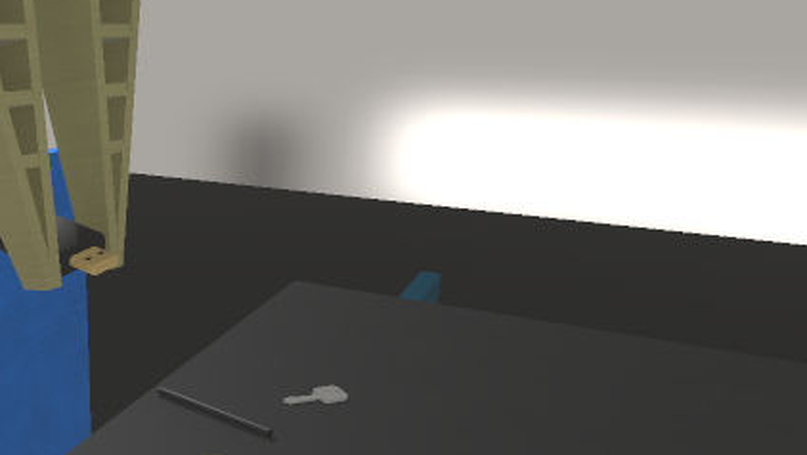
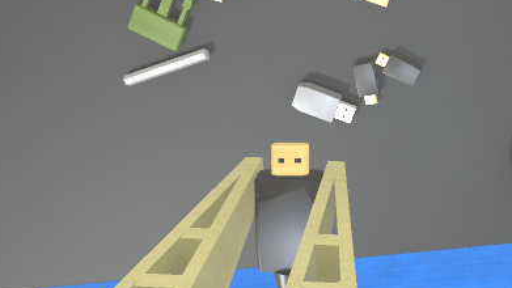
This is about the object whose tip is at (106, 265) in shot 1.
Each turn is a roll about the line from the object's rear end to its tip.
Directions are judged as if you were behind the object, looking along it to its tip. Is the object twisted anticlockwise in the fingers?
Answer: No
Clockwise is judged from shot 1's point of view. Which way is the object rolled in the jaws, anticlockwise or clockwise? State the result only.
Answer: Anticlockwise
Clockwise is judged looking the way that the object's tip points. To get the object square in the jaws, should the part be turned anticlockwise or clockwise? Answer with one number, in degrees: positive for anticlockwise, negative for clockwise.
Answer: 7
